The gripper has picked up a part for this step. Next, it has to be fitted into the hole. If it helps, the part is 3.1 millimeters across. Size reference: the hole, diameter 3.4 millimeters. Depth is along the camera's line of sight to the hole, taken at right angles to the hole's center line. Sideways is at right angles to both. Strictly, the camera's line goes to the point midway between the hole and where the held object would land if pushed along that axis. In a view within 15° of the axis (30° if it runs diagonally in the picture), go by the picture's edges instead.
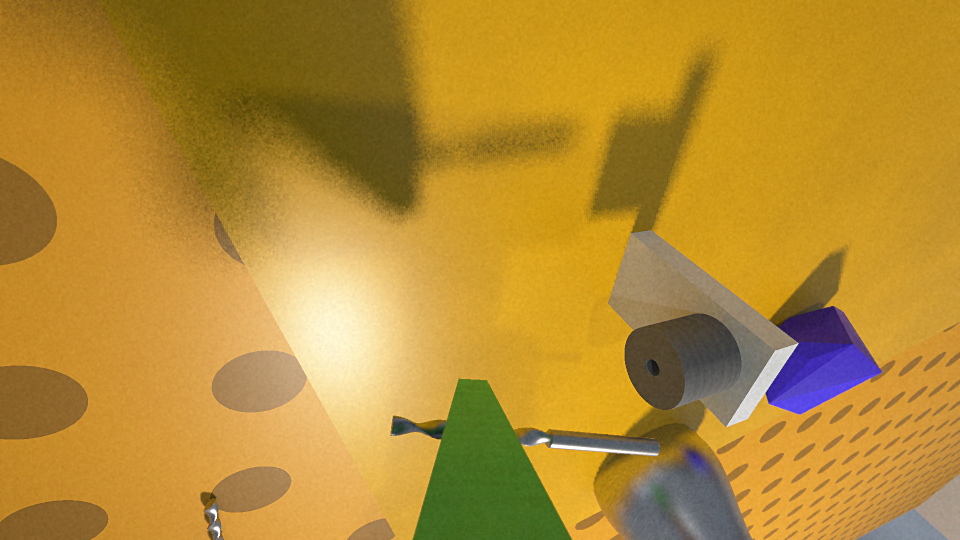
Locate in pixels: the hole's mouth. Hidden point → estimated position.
(652, 368)
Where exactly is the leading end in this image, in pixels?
(655, 447)
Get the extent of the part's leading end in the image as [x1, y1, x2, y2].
[650, 438, 661, 456]
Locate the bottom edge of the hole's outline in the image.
(655, 376)
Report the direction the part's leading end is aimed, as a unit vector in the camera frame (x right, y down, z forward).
[0.95, 0.17, 0.27]
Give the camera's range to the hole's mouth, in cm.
10.6 cm
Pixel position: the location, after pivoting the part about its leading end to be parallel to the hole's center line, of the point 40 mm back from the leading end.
(454, 523)
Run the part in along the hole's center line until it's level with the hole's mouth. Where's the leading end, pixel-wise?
(689, 434)
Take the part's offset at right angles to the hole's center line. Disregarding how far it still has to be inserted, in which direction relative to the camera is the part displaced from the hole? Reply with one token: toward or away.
toward
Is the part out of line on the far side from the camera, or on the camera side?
On the camera side, 2.0 mm.
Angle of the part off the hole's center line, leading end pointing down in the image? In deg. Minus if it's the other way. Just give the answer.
19.5
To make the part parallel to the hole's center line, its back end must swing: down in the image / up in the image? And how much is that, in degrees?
Down, 19.5 degrees
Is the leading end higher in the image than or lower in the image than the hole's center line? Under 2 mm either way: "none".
Lower
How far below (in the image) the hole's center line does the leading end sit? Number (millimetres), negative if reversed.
13.9
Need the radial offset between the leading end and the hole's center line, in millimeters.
14.1 mm
